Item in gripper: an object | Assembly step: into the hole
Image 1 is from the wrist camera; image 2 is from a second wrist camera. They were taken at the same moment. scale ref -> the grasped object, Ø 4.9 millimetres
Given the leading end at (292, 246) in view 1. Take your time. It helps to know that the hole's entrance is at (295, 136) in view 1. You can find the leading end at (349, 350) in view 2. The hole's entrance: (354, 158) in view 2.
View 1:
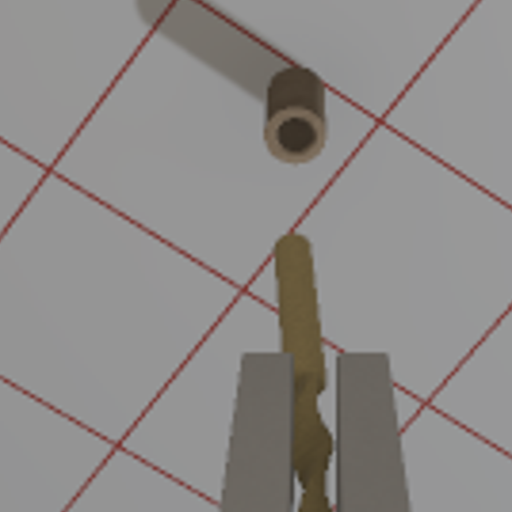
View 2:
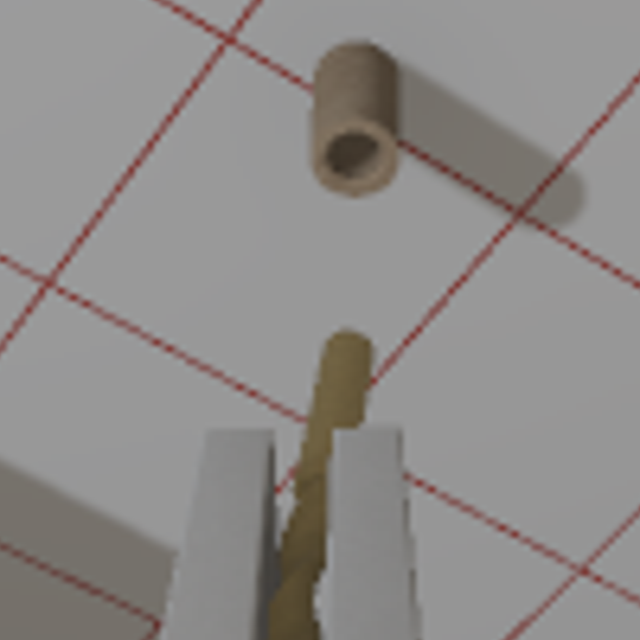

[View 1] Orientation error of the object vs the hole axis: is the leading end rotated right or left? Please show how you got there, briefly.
Leading end at (292, 246)
30 mm back along its center line: (309, 416)
If it were straight, that would be at (288, 385)
The difference has a component of 21.7 px right
At about 9.04 px/mm, that's 21.7 / 9.04 = 2.4 mm
Its rear end leans asin(2.4 / 30) = 5° that way, so its leading end points left
=> Left
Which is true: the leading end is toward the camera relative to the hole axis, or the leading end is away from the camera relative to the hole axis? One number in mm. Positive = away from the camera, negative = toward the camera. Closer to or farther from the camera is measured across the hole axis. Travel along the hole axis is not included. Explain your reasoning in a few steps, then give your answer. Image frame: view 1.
View 1: leading end at (292, 246), hole at (295, 136)
View 2: leading end at (349, 350), hole at (354, 158)
Let g be the gap along the axis, d the offset away from view 1's camera, and s the offset to the right in view 1
s ≈ 0.1 mm
In view 1 it looks 14.4 mm out along the axis: 0.43 g + 0.9 d = 14.4
In view 2 it looks 18.0 mm out along the axis: 0.53 g - 0.85 d + 0.01 s = 18.0
Solving: g = 33.8 mm, d = -0.1 mm
=> -0.1
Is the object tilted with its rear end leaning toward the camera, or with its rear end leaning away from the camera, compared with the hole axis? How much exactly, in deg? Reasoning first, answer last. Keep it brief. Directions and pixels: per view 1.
If it were straight, the object would be seen about 30° from end-on
It's seen about 39° from end-on
Its rear end leans 39 - 30 = 9° away from the camera, so its leading end points toward the camera
=> Away, 9°
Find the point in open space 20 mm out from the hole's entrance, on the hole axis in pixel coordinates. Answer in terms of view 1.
(293, 197)
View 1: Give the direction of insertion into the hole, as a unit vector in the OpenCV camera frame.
[0.00, -0.30, 0.95]
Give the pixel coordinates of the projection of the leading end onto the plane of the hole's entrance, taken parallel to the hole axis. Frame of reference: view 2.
(354, 159)
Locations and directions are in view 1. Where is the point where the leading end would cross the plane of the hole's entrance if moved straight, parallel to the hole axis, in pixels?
(295, 135)
